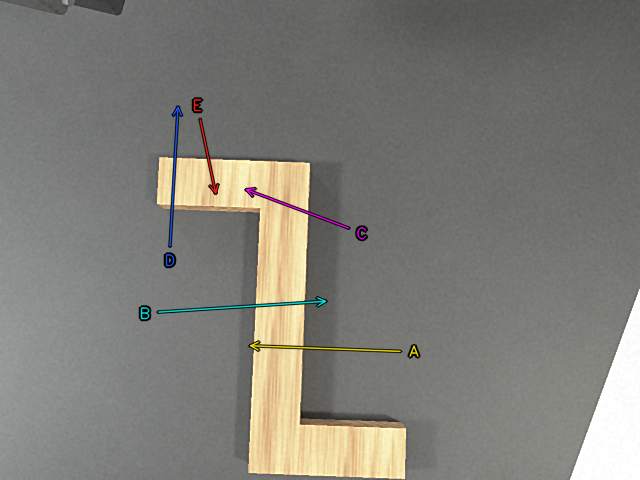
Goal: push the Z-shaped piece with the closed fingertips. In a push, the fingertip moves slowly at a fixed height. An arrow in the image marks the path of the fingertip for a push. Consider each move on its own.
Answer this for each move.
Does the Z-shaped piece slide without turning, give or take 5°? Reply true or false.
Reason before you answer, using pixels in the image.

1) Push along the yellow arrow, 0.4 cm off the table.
Center of mass: [280, 314]
Path: [400, 351] to [250, 345]
Looking along the push, its line passes 1.4 cm left of the center of mass.
Pushing on the left turns it clockwise.
Answer: false

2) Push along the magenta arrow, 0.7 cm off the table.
Center of mass: [280, 314]
Path: [348, 228] to [246, 189]
Looking along the push, its line passes 4.6 cm right of the center of mass.
Pushing on the right turns it counterclockwise.
Answer: false
